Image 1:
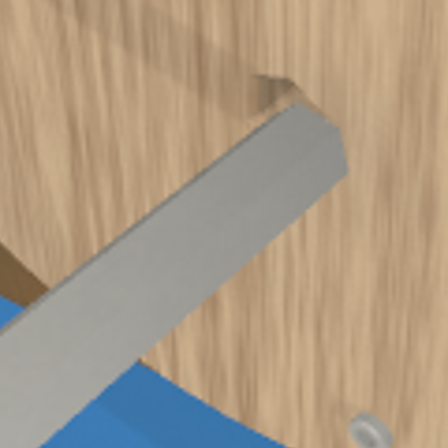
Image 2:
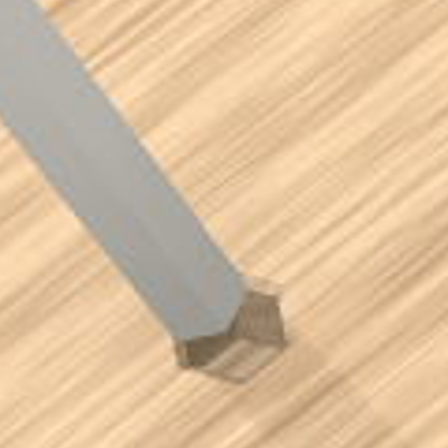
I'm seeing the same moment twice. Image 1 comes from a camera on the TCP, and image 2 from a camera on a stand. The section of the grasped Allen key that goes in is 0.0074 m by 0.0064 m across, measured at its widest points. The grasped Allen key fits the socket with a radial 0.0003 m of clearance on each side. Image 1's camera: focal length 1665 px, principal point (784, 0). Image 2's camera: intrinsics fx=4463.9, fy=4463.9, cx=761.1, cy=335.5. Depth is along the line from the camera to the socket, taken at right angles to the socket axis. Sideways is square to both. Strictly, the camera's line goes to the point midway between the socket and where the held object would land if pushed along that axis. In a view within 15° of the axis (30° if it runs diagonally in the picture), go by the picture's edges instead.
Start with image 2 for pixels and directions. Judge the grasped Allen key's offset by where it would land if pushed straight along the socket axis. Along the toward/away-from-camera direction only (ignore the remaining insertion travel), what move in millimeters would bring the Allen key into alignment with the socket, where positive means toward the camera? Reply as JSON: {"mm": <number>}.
{"mm": 2.3}
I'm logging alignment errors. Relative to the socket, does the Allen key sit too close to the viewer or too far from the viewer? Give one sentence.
It sits too far from the viewer.
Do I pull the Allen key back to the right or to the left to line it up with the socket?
right
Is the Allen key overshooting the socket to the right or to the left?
left
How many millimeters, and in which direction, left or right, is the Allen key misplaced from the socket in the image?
1.6 mm, left
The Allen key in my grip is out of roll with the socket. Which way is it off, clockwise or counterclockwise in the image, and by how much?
Counterclockwise, by 22°.
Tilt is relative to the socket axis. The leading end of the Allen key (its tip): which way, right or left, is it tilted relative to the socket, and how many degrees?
Right, 12°
